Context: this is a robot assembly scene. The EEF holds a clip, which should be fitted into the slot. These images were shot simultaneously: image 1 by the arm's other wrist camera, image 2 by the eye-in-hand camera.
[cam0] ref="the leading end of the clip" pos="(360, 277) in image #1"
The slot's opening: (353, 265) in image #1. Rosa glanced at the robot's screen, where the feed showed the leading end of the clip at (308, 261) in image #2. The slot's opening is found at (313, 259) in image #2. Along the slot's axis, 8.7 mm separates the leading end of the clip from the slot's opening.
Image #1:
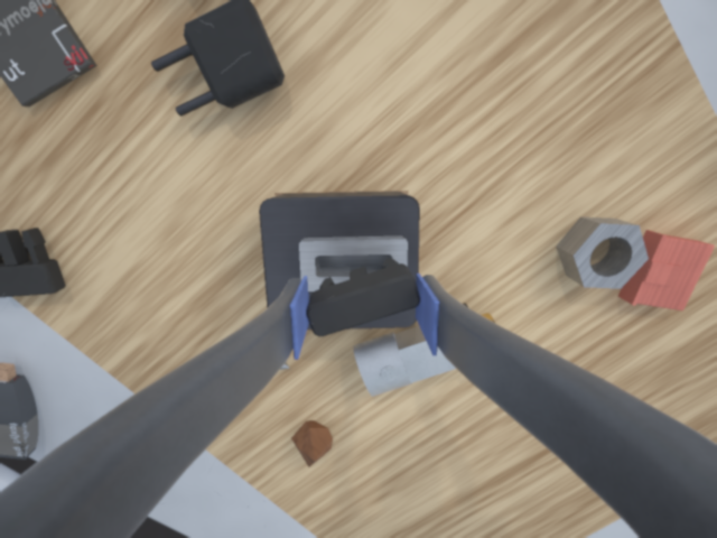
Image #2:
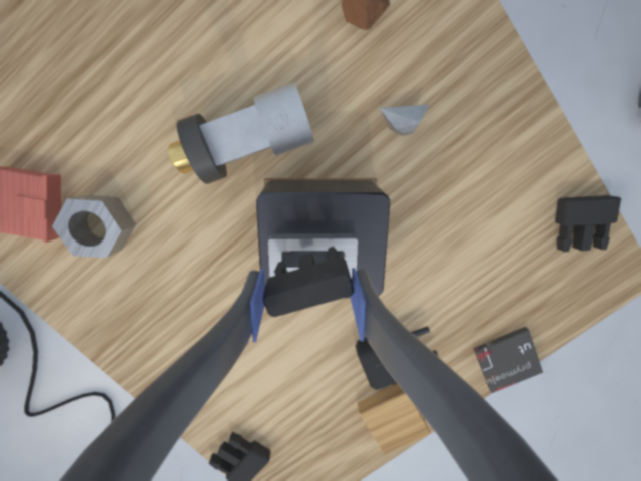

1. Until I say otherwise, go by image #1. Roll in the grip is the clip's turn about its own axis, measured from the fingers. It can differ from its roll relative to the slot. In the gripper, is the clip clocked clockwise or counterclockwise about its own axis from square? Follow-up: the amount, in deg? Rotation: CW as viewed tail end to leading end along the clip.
Counterclockwise, 17°

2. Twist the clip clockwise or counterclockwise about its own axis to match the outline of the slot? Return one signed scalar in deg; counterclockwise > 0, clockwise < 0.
-17

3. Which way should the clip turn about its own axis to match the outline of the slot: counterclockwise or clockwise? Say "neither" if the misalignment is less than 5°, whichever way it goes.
Clockwise

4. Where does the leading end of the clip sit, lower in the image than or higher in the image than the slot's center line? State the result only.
Lower
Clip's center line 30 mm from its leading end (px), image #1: (362, 304)
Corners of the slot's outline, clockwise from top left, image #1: (314, 255), (392, 254), (392, 275), (315, 277)
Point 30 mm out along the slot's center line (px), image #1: (354, 288)
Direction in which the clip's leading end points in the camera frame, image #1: [-0.02, -0.25, 0.97]
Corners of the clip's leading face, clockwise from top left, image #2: (277, 262), (333, 245), (338, 260), (283, 276)
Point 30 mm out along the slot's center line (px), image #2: (314, 287)
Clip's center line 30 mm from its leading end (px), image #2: (308, 292)
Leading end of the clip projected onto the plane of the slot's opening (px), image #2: (308, 254)
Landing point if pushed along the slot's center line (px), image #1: (360, 271)
